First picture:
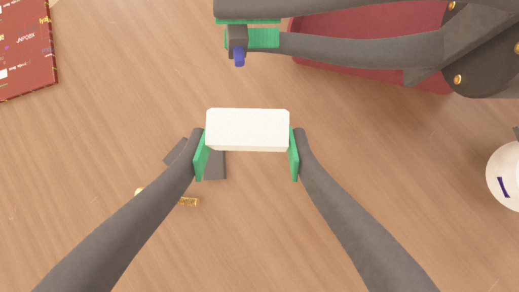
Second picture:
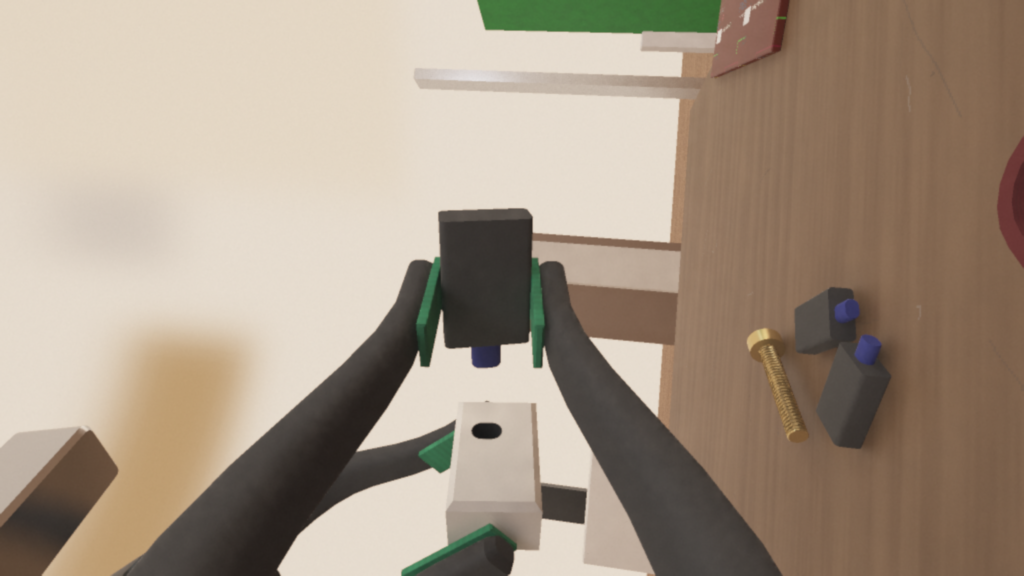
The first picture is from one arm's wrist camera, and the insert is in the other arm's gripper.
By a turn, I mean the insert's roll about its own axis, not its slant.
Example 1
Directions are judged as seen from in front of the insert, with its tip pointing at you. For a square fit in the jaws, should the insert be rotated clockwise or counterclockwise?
Counterclockwise
